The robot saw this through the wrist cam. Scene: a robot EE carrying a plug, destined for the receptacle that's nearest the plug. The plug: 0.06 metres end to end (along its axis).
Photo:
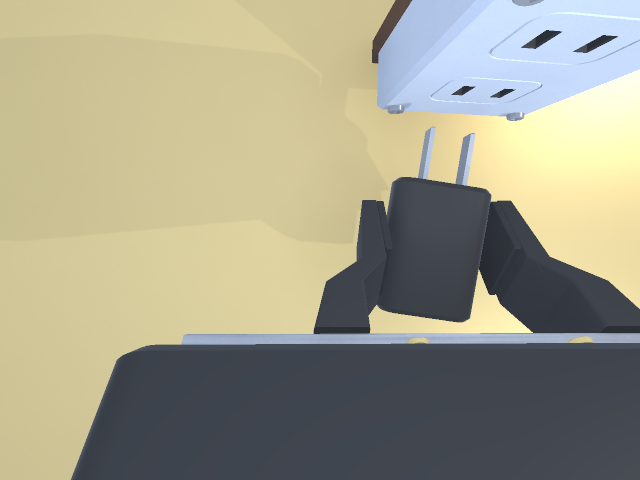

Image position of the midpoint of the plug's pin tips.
(450, 131)
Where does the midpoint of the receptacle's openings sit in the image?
(482, 92)
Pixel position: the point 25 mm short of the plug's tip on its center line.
(437, 208)
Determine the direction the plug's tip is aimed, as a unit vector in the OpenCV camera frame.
[0.15, -0.99, -0.06]
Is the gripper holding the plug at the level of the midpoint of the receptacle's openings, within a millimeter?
no
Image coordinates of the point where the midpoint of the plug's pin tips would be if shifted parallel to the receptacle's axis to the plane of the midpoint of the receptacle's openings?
(451, 96)
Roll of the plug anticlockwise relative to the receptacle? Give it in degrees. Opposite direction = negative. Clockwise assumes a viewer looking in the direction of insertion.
5
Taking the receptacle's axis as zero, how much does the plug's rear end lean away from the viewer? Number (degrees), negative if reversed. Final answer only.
-3
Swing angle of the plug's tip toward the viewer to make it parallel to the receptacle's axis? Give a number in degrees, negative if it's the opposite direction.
3
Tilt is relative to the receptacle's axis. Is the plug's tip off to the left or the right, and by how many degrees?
The right, 7°
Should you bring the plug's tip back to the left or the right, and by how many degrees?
The left, 7°
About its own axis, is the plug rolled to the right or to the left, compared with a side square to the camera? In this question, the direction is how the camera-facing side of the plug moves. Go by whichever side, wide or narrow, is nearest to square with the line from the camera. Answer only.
right
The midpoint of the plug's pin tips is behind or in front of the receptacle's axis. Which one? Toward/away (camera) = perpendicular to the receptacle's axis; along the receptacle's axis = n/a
behind
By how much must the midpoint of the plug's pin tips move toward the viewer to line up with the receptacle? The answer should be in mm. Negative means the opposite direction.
2.5
